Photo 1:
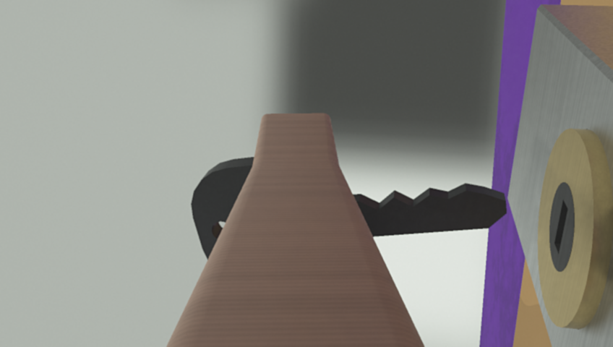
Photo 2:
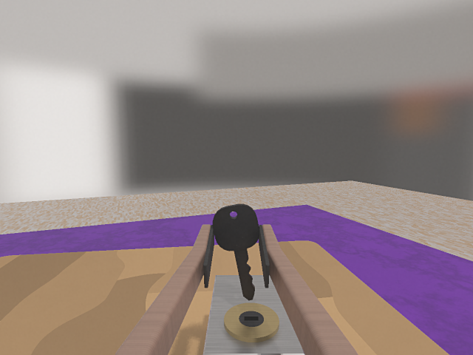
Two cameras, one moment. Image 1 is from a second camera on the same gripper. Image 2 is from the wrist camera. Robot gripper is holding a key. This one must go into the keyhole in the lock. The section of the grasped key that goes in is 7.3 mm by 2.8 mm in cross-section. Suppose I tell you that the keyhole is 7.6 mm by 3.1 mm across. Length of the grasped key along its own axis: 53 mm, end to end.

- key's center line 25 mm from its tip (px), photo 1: (351, 215)
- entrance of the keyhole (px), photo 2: (251, 318)
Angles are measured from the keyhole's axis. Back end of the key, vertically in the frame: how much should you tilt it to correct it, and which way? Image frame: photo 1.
9°, up
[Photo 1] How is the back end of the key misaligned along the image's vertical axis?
Tilted down
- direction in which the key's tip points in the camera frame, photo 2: [0.19, 0.98, 0.09]
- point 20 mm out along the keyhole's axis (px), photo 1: (424, 216)
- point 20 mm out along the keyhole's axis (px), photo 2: (251, 282)
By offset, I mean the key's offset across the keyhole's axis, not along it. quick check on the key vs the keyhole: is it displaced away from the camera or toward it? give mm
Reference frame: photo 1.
away from the camera, 6.0 mm
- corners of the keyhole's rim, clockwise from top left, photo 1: (563, 199), (568, 209), (559, 254), (554, 243)
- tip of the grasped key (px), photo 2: (250, 298)
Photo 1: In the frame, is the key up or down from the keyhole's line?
It's up from the line in the frame.
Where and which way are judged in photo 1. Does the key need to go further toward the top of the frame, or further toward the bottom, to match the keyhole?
Further toward the bottom
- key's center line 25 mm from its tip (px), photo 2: (241, 255)
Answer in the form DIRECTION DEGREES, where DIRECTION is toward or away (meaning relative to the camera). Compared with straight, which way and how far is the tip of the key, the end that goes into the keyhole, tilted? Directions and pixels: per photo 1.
toward 7
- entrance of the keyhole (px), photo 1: (561, 226)
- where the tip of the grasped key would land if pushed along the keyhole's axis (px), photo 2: (250, 310)
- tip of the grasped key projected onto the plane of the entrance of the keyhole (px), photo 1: (551, 206)
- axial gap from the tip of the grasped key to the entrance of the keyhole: 7.1 mm
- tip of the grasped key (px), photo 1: (505, 203)
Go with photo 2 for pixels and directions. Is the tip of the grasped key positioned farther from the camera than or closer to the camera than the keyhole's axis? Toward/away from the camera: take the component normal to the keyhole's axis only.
farther
